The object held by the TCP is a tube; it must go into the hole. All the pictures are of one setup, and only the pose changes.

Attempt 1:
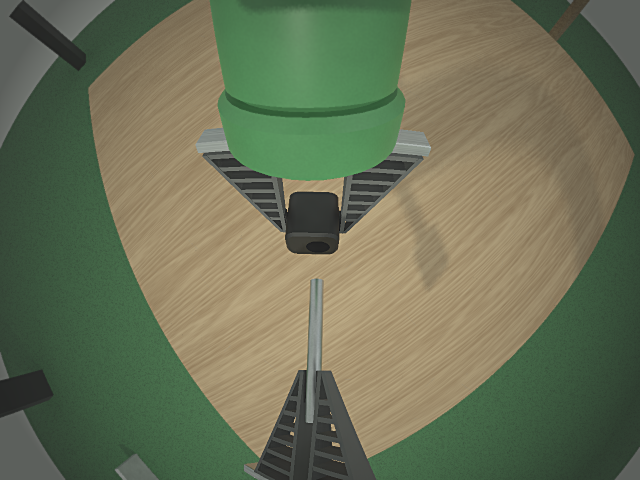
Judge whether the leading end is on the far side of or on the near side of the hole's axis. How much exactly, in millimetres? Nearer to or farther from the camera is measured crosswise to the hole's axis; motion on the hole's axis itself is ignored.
0.0 mm
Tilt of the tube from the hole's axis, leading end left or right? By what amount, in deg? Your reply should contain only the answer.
0 degrees

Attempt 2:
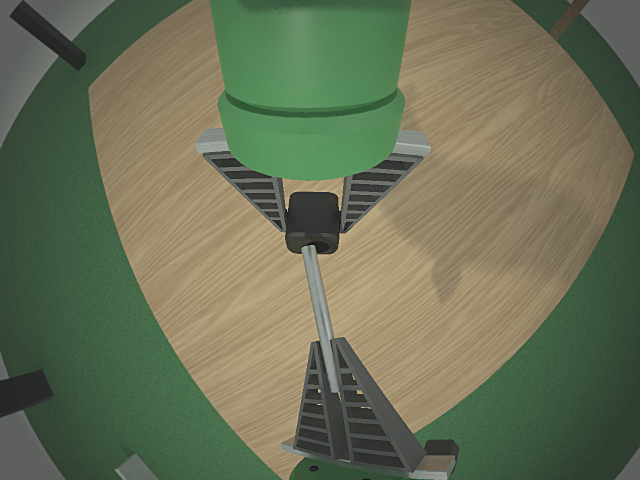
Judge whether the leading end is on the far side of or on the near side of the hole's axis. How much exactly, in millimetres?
near side, 14.2 mm
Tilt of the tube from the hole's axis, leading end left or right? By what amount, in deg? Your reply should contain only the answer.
left, 13 degrees

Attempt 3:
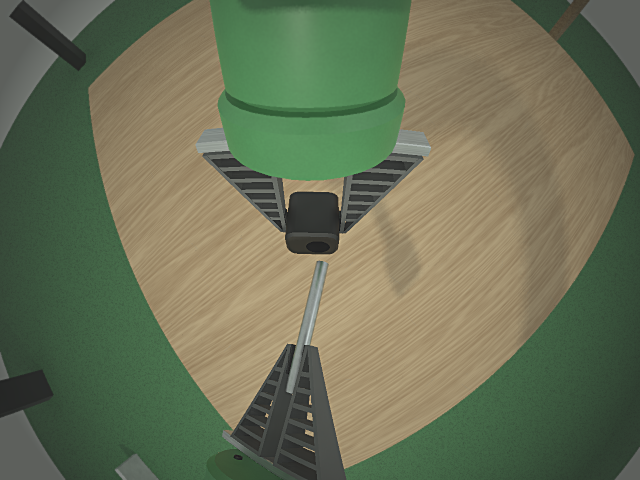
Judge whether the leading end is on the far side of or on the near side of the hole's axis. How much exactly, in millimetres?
far side, 3.2 mm
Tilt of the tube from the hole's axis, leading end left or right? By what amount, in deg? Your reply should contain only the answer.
right, 11 degrees

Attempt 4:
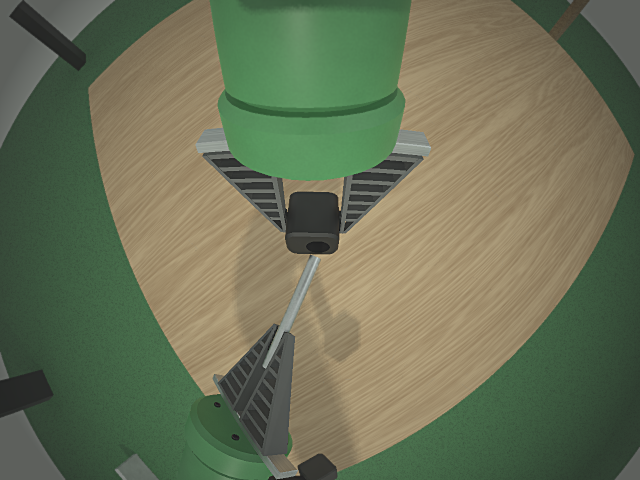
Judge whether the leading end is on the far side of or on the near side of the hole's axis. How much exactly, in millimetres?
far side, 7.8 mm
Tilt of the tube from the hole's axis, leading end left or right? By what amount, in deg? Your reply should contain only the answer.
right, 21 degrees

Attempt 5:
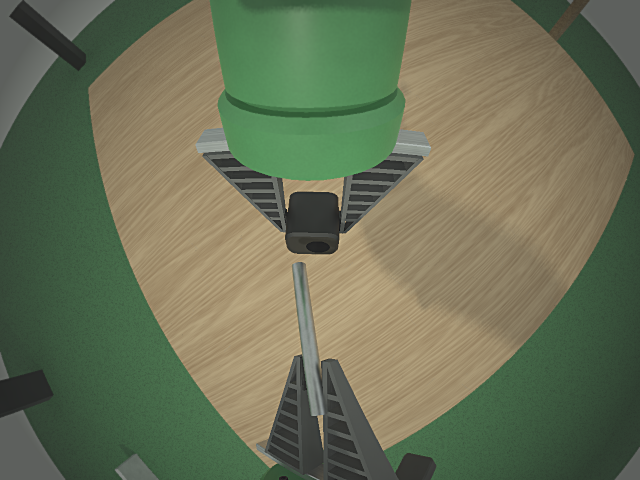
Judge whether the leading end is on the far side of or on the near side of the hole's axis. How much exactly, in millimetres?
near side, 8.7 mm
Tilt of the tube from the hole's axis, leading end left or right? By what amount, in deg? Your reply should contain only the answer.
left, 9 degrees

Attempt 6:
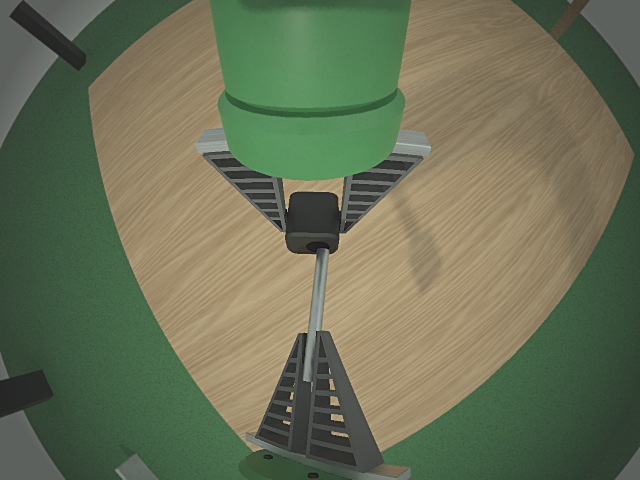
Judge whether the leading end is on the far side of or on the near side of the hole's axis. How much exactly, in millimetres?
far side, 3.5 mm
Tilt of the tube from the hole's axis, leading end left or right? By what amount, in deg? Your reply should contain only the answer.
right, 4 degrees
